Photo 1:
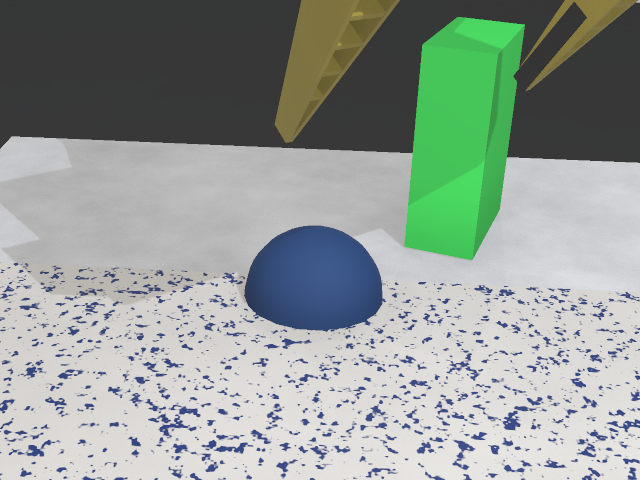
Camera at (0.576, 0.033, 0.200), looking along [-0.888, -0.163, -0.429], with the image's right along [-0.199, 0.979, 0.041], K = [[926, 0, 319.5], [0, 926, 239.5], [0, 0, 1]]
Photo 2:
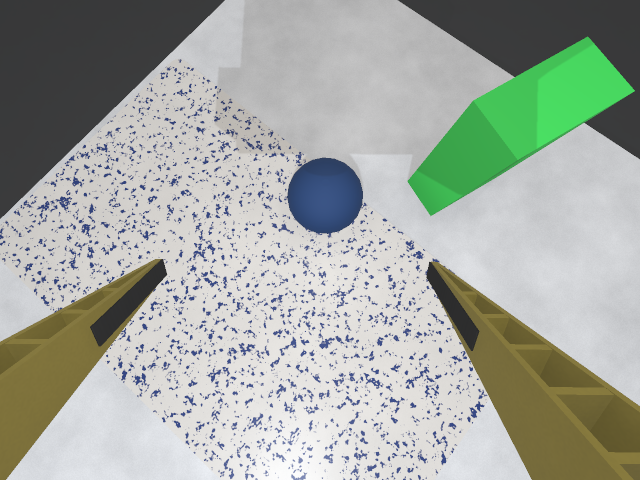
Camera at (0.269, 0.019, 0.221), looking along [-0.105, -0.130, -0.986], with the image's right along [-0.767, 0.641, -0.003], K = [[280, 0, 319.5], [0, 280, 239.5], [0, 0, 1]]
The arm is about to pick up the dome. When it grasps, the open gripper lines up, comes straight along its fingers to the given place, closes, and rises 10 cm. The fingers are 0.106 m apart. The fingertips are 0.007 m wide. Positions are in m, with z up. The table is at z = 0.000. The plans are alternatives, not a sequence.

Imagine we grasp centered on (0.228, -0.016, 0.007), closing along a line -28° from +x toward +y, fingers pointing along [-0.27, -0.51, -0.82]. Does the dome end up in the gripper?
No

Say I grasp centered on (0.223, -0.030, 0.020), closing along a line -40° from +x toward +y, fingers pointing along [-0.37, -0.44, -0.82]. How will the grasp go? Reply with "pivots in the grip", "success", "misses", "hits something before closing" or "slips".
slips
